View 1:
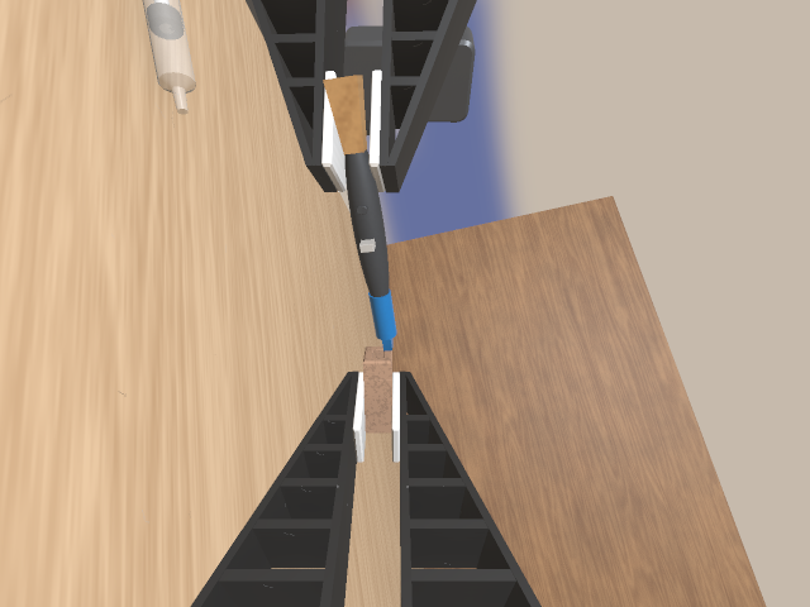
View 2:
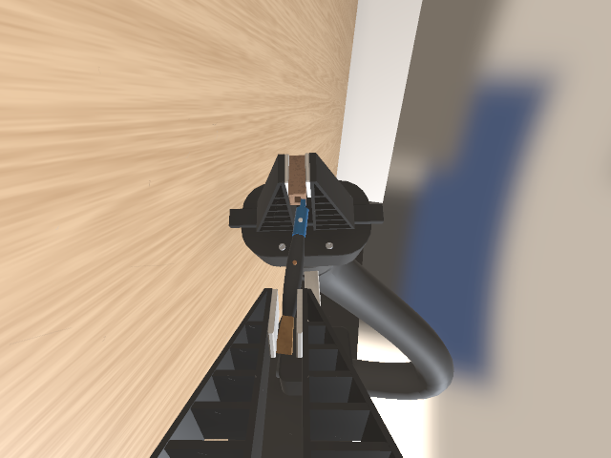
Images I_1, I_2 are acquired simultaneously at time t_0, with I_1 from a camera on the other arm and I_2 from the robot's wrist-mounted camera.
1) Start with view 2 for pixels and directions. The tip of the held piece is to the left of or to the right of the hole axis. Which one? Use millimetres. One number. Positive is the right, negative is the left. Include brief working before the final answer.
Leading end at (303, 200), hole at (297, 199)
Gap along the axis ≈ 1.5 mm
Pushed straight in, it lands at (303, 198)
Its miss has a component of 6.1 px to the right
Scale that way ≈ 2.13 px/mm
Offset = 6.1 / 2.13 = 2.9 mm
Answer: 2.9
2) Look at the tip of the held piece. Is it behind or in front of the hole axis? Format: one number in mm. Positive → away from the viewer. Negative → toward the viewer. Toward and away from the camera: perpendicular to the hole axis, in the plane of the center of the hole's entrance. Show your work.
View 2: leading end at (303, 200), hole at (297, 199)
View 1: leading end at (388, 346), hole at (378, 353)
Let g be the gap along the axis, d the offset away from view 2's camera, and s the offset to the right in view 2
s ≈ 2.9 mm
In view 2 it looks 0.4 mm out along the axis: 0.81 g + 0.59 d - 0.01 s = 0.4
In view 1 it looks 1.8 mm out along the axis: 0.88 g - 0.48 d - 0.06 s = 1.8
Solving: g = 1.5 mm, d = -1.3 mm
Answer: -1.3
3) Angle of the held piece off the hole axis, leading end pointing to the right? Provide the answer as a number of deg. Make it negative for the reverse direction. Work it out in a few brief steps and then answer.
Leading end at (303, 200)
50 mm back along its center line: (288, 311)
If it were straight, that would be at (303, 308)
The difference has a component of 14.6 px to the left
At about 2.56 px/mm, that's 14.6 / 2.56 = 5.7 mm
Its back end leans asin(5.7 / 50) = 7° that way, so its leading end points to the right
Answer: 7
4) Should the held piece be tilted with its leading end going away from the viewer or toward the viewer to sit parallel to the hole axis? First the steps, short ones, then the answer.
If it were straight, the held piece would be seen about 54° from end-on
It's seen about 63° from end-on
Its back end leans 63 - 54 = 9° away from the viewer, so its leading end points toward the viewer
Answer: away
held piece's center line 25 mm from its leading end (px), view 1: (375, 266)
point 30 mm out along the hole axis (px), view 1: (376, 248)
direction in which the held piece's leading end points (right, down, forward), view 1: [0.12, 0.86, 0.50]
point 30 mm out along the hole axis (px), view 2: (296, 257)
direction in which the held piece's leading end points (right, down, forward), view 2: [0.12, -0.93, 0.36]
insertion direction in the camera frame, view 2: [0.01, -0.87, 0.50]
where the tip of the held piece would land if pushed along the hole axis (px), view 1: (388, 351)
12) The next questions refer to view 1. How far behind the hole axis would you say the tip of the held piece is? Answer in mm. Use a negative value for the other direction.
1.1
